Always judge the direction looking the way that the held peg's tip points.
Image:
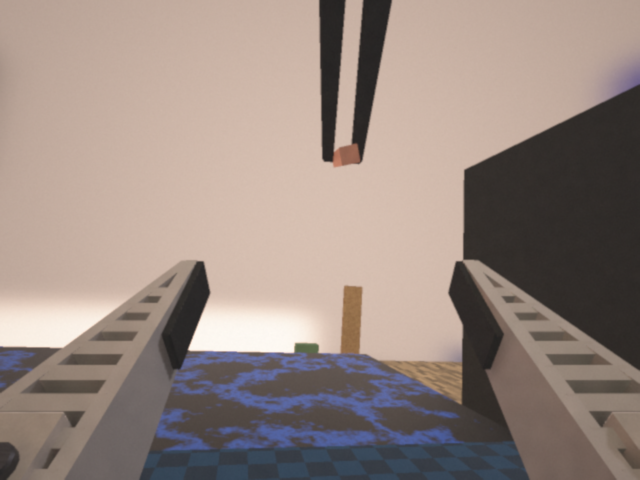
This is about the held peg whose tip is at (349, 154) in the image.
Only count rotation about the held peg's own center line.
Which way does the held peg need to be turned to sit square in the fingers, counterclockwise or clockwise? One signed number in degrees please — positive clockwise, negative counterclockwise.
-16

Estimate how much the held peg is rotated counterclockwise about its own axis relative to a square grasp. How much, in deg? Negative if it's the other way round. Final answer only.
-16
